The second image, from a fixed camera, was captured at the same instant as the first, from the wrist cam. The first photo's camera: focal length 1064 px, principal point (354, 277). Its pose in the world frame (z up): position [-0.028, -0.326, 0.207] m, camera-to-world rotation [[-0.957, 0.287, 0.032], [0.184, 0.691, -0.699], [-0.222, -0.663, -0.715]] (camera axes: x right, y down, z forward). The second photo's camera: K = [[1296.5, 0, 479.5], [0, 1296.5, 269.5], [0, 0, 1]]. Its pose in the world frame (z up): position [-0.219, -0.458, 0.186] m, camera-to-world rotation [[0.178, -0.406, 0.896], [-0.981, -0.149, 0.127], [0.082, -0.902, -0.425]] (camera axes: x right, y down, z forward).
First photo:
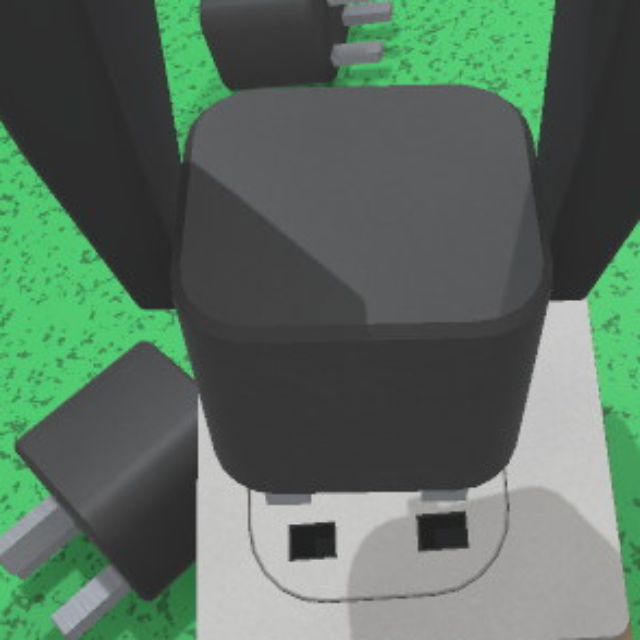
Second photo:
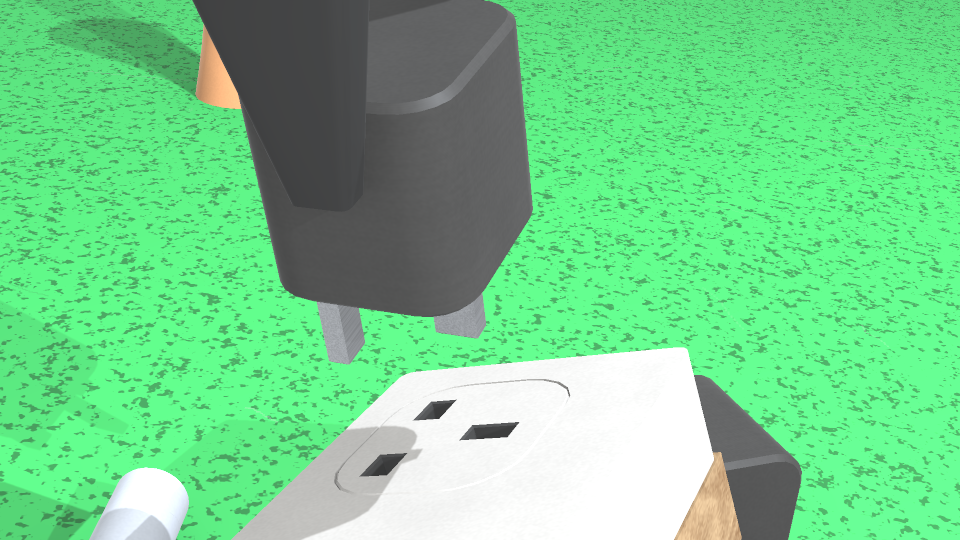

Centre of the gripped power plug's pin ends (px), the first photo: (365, 432)
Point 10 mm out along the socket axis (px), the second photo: (439, 385)
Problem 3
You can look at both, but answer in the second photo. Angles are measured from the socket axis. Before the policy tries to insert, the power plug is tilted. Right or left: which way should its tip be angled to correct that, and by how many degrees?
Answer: Right, 7 degrees
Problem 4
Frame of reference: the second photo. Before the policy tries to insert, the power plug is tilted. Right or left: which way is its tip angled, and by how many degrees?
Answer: Left, 7 degrees
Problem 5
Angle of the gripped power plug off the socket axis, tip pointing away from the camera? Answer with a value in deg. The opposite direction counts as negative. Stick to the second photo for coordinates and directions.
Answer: 19
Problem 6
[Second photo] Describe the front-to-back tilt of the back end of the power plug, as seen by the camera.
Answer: Leaning toward the camera
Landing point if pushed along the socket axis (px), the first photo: (394, 461)
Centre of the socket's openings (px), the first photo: (373, 479)
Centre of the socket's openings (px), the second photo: (453, 433)
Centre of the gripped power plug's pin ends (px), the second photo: (422, 324)
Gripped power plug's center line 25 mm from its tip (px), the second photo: (403, 204)
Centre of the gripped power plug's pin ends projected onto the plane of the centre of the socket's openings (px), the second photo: (458, 442)
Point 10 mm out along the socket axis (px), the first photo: (360, 468)
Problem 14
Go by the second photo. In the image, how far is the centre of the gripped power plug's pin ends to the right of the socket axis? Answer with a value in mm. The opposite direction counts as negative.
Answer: 0
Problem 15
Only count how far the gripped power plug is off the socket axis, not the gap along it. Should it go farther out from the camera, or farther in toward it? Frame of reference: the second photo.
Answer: Farther out from the camera, 5 mm.
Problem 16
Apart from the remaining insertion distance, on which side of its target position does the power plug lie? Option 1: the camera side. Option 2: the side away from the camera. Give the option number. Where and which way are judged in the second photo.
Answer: 1
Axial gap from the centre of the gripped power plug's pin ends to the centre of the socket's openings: 23 mm
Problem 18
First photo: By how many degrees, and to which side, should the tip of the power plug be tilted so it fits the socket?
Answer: 11° to the right
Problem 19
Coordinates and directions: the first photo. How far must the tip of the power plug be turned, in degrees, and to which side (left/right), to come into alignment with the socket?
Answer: 11 degrees, right
